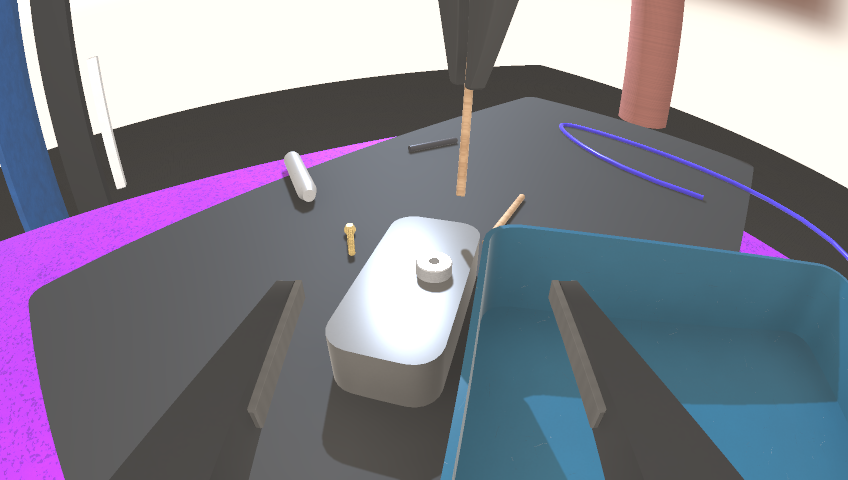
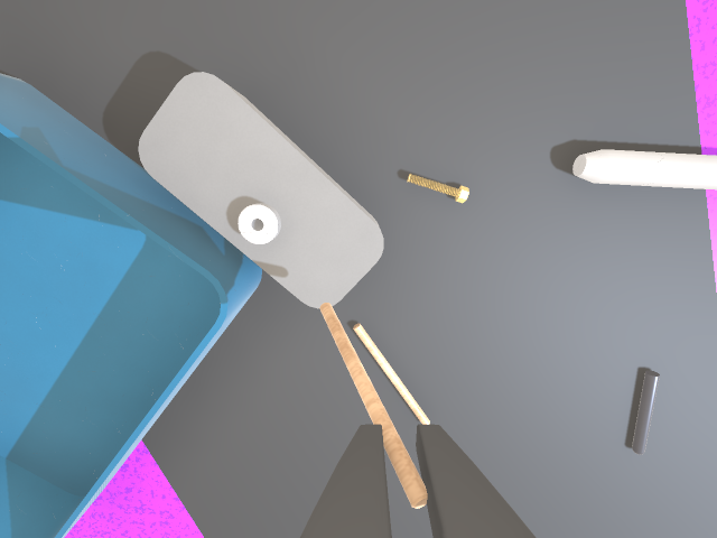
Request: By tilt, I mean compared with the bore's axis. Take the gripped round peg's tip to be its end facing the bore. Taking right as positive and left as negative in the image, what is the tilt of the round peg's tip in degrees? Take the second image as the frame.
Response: -21°
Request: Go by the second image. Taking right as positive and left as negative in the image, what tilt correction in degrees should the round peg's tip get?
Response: 21°
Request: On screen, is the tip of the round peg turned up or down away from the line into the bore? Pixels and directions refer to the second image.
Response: up
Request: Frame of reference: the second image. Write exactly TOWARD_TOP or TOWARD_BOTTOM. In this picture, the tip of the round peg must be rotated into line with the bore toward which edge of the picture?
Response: TOWARD_BOTTOM
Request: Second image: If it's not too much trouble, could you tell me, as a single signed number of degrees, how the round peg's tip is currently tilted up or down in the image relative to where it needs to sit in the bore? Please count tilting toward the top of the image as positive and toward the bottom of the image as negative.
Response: +16°
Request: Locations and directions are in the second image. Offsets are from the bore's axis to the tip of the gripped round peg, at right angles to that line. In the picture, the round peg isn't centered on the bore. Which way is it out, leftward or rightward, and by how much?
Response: Rightward, 26 mm
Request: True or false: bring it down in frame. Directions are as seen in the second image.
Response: False
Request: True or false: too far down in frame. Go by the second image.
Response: True
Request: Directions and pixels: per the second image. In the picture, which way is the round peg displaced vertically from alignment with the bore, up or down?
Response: Down
